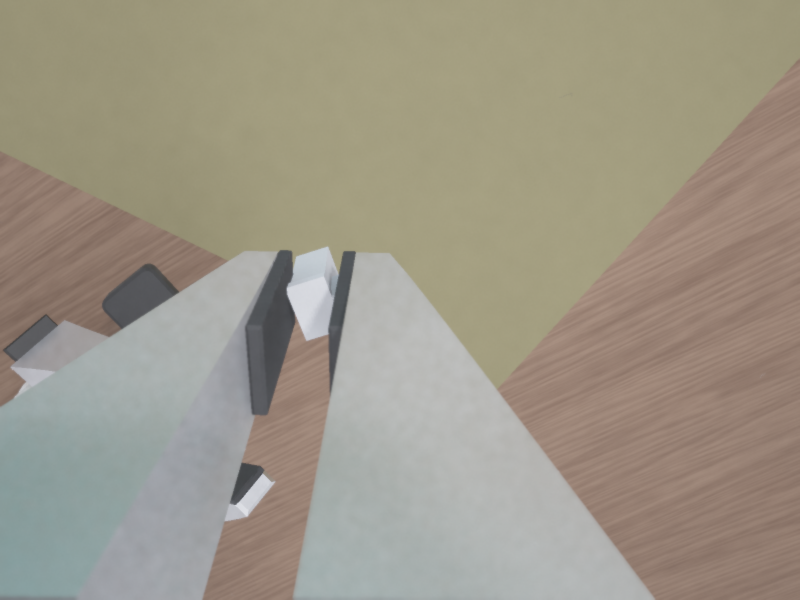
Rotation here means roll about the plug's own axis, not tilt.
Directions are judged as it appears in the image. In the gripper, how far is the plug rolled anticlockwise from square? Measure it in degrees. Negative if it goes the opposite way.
18.3
